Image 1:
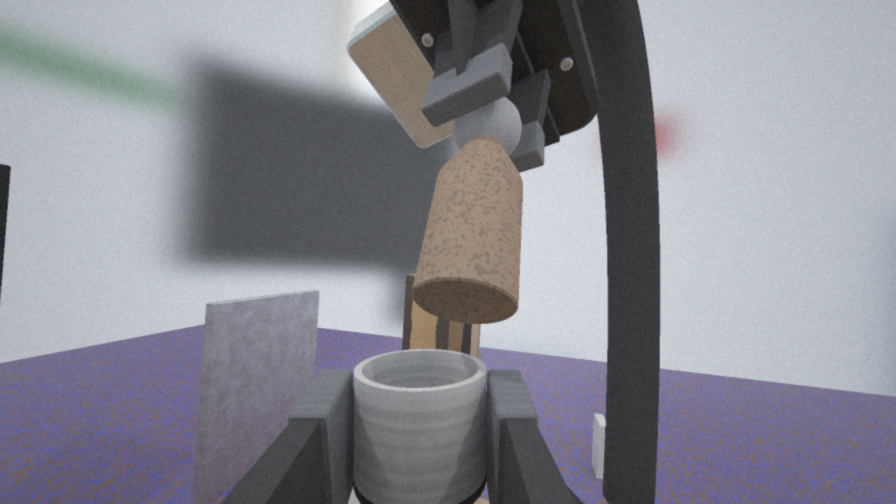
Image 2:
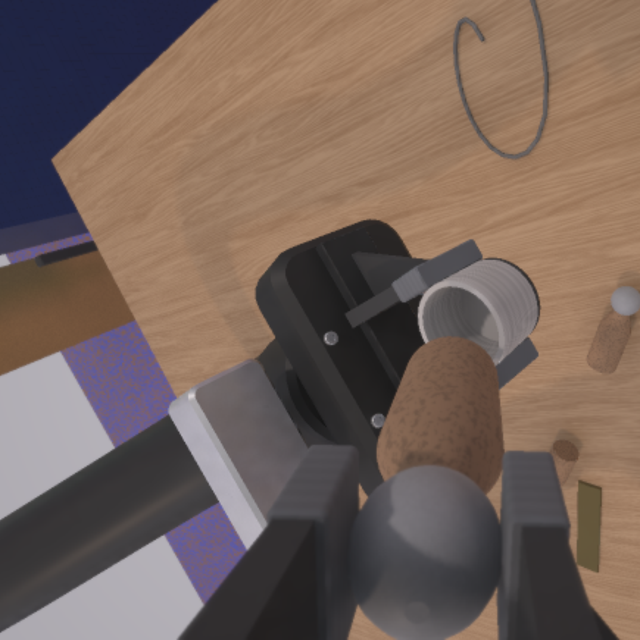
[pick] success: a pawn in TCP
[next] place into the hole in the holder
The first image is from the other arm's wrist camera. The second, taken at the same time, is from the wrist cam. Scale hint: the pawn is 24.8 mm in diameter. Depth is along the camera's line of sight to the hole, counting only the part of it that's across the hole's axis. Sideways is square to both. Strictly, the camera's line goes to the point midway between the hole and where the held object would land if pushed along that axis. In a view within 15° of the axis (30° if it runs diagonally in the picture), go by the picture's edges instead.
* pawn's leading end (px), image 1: (463, 304)
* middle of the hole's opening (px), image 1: (421, 366)
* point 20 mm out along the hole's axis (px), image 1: (421, 278)
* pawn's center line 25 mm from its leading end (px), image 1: (475, 219)
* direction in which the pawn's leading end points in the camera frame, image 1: [-0.15, 0.84, -0.52]
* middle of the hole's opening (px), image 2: (459, 329)
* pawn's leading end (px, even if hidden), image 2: (451, 380)
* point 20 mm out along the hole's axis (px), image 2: (417, 359)
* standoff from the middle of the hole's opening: 13.9 mm
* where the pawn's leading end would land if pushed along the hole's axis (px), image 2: (478, 357)
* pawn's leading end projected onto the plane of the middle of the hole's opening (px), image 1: (463, 365)

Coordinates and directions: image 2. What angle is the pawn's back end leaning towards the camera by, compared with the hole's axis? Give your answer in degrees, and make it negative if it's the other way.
29

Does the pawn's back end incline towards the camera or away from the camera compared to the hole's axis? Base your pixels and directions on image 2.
towards

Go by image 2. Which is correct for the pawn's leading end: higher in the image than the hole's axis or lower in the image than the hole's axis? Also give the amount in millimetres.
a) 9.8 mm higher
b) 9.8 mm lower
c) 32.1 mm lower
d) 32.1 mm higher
b

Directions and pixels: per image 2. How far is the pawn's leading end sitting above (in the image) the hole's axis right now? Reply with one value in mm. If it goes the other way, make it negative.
-9.8

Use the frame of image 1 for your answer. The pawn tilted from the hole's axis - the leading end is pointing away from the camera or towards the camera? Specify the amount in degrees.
31 degrees towards

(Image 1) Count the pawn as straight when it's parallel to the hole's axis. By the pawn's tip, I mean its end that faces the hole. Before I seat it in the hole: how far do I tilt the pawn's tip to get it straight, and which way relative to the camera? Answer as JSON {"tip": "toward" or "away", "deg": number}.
{"tip": "away", "deg": 31}

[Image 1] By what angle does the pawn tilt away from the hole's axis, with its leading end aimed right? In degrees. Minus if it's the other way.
-9
